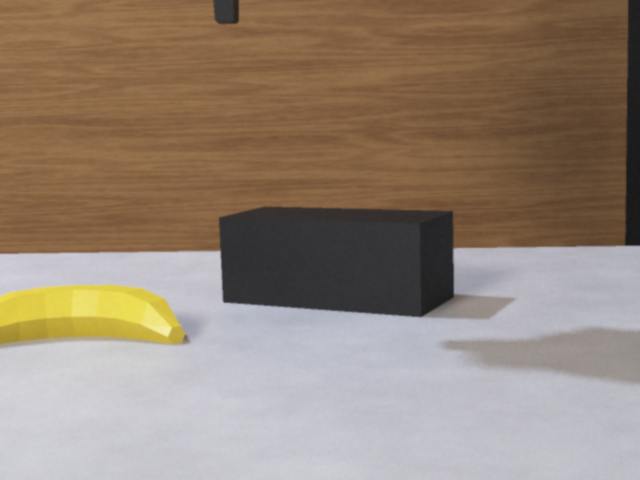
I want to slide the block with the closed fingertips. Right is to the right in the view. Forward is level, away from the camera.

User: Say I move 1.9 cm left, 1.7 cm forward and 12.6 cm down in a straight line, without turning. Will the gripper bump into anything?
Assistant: No
